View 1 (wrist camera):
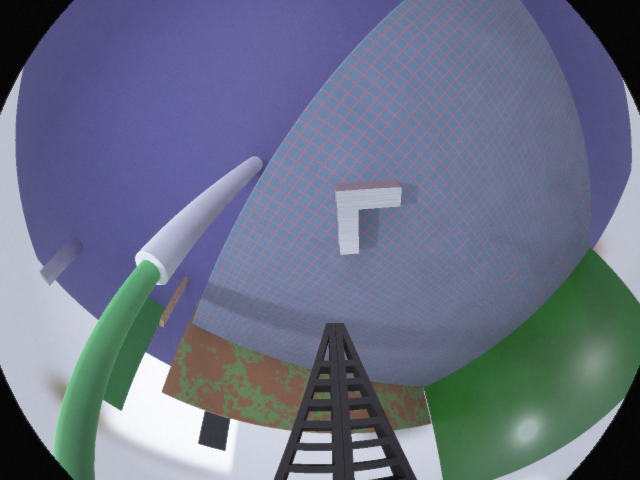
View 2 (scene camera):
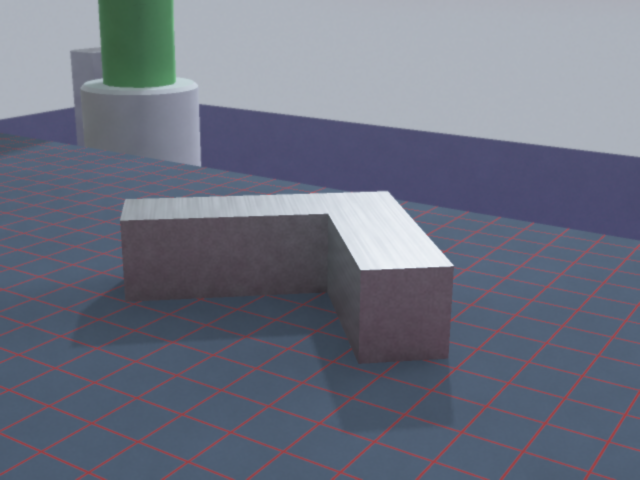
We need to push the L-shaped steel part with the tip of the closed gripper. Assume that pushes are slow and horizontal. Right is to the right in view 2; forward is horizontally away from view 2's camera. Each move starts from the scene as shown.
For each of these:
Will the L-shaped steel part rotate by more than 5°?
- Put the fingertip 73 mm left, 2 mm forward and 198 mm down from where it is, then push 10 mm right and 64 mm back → Yes
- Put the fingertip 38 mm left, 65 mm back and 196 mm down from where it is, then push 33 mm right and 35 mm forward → Yes
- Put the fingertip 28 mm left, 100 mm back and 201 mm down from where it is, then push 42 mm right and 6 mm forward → Yes
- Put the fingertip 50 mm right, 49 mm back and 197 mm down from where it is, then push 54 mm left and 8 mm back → Yes
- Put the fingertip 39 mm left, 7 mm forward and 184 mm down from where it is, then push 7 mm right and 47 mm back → Yes
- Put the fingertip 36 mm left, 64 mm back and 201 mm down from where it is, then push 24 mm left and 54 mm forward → Yes
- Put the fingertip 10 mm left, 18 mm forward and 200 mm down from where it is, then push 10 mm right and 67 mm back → Yes
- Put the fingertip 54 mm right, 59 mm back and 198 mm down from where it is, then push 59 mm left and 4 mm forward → Yes
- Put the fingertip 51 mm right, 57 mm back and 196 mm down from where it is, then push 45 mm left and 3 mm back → Yes
